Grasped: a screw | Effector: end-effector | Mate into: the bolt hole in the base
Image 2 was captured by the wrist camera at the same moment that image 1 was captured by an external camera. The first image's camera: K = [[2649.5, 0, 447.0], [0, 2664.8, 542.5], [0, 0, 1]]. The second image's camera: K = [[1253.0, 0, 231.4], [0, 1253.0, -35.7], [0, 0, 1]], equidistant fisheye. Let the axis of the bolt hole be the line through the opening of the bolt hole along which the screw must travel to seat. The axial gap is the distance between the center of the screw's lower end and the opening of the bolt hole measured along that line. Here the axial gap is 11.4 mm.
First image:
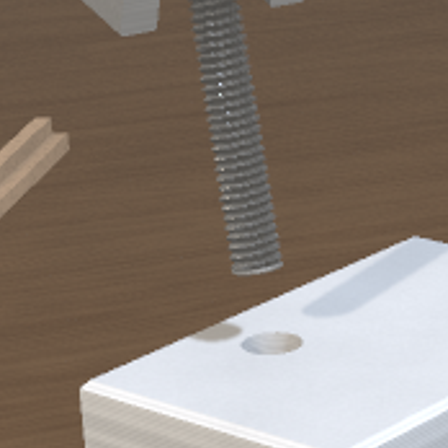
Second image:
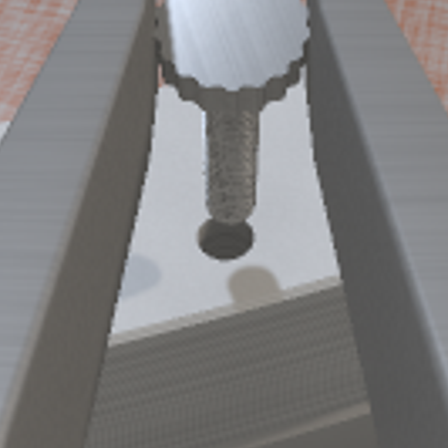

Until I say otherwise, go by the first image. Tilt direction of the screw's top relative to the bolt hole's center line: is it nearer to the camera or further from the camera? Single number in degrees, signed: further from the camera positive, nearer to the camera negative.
9
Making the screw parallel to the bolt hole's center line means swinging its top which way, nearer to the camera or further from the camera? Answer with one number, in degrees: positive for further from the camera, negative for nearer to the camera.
-9
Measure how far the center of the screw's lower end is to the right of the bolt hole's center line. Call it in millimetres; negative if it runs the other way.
-1
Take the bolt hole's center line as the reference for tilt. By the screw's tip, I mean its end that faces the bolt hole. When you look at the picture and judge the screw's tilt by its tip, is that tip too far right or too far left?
The tip is too far right.
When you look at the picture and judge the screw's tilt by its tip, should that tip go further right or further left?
The tip should go further left.
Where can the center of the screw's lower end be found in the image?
(257, 269)
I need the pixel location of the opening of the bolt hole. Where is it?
(272, 343)
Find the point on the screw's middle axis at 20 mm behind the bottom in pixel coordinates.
(235, 135)
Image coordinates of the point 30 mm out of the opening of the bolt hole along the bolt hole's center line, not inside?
(259, 149)
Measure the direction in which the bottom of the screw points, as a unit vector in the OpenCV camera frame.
[0.14, 0.95, 0.28]
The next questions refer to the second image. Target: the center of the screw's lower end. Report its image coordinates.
(230, 202)
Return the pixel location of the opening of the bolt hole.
(225, 237)
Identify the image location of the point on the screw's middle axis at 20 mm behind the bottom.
(231, 140)
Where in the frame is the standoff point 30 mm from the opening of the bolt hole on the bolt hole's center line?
(224, 117)
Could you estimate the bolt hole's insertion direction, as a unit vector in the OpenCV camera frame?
[0.00, 0.74, 0.67]
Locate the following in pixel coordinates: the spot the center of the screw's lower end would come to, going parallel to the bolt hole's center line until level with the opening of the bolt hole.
(230, 244)
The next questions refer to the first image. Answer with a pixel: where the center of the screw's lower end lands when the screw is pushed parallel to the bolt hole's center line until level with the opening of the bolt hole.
(262, 341)
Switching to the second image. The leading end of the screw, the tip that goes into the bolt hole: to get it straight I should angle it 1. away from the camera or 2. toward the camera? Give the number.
2
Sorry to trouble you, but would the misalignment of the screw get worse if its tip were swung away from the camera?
Yes
